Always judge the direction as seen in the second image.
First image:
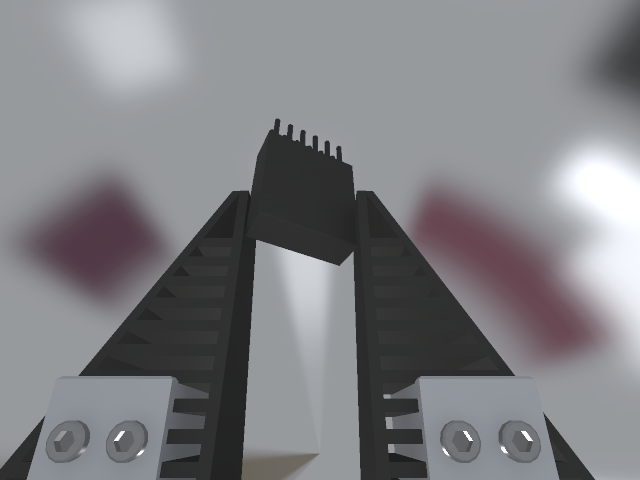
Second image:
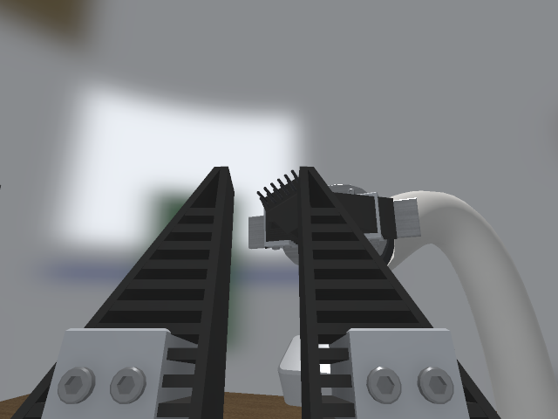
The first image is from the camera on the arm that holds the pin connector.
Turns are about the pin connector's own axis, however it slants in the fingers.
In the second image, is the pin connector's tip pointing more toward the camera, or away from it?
toward
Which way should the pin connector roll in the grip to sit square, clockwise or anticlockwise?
clockwise
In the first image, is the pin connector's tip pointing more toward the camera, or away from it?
away
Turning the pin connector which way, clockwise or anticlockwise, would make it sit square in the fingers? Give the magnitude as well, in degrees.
clockwise, 28°
